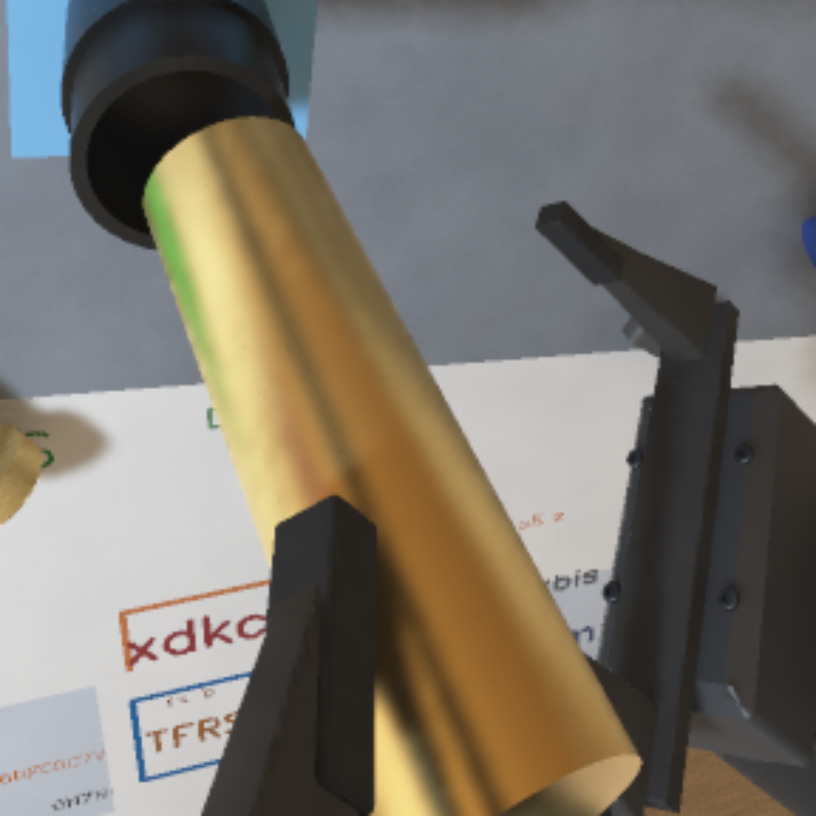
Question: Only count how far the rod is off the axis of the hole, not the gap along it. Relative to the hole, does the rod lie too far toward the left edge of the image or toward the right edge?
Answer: It lies too far toward the right edge.

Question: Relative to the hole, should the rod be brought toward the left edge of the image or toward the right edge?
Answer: It should be brought toward the left edge.

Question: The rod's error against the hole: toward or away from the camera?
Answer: Away

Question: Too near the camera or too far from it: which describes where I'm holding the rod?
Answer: Too far from it.

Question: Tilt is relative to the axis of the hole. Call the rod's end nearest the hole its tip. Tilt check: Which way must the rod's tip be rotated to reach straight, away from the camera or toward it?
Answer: The tip must be rotated 15° away from the camera.

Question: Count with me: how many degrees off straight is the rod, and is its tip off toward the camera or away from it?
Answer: 15 degrees, toward the camera.

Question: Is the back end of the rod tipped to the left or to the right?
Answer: right

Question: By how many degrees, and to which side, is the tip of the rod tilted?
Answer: 10° to the left

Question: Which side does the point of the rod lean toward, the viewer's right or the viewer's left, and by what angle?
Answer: The viewer's left, 10°
